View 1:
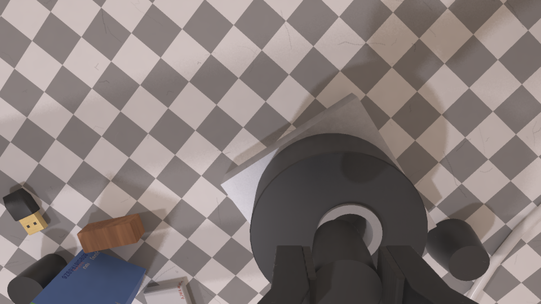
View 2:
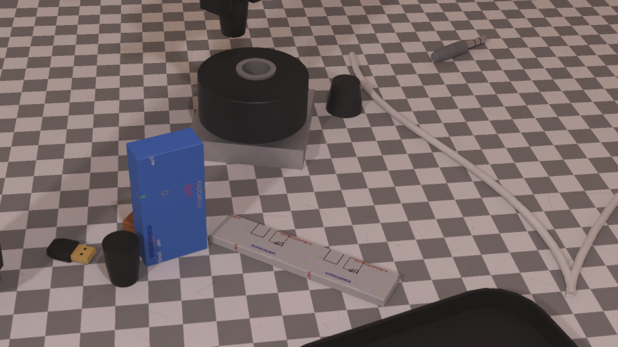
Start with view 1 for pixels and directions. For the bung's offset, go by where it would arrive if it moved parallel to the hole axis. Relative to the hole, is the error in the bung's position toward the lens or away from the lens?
Toward the lens
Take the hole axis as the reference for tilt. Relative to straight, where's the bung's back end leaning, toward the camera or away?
It's leaning away from the camera.
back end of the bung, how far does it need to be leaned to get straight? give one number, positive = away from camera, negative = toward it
-2°
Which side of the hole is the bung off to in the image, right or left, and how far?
Left, 6 mm
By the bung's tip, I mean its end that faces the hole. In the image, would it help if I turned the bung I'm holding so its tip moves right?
No
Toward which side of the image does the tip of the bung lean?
Right
